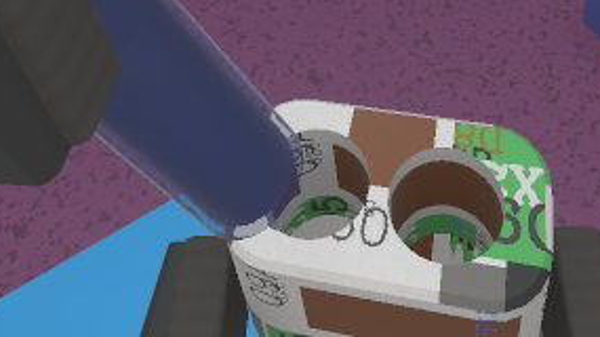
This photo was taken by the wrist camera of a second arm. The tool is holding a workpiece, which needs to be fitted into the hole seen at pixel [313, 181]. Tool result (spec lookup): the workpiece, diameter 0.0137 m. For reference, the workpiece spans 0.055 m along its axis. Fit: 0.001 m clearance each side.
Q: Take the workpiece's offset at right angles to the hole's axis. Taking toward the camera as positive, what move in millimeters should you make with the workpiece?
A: -7.4 mm
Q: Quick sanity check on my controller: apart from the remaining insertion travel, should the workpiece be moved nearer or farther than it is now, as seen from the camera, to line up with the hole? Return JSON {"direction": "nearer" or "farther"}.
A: {"direction": "farther"}
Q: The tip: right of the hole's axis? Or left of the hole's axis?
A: Left
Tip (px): (254, 180)
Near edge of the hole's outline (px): (327, 236)
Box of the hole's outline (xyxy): [257, 129, 369, 239]
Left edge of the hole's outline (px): (258, 197)
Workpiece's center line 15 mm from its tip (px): (186, 114)
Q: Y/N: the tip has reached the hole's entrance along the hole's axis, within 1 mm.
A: No
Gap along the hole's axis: 16.9 mm
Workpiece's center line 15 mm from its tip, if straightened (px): (234, 103)
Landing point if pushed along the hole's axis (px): (272, 251)
